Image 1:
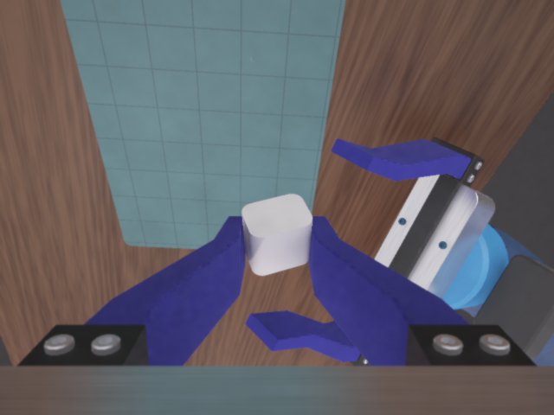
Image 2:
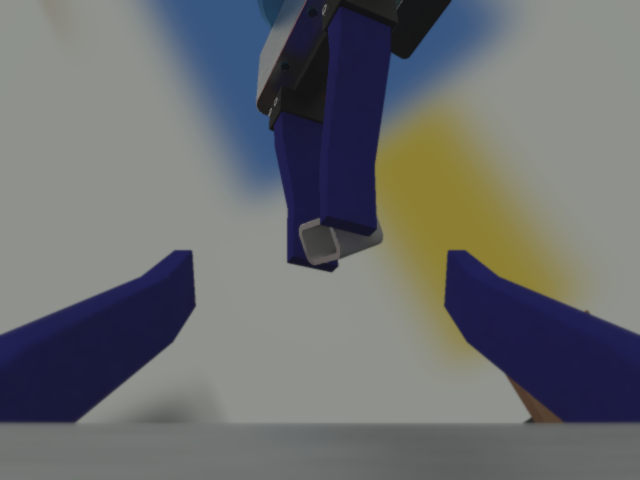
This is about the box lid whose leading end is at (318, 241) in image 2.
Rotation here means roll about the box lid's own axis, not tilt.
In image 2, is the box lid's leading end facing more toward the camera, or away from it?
toward

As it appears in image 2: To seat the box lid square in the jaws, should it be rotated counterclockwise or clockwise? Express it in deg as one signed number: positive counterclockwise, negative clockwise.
19

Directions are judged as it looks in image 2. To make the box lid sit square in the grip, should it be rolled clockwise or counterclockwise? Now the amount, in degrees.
counterclockwise, 19 degrees

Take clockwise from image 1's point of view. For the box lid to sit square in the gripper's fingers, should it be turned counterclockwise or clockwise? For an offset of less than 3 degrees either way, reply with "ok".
clockwise

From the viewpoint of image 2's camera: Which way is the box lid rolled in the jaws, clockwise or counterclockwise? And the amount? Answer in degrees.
clockwise, 19 degrees
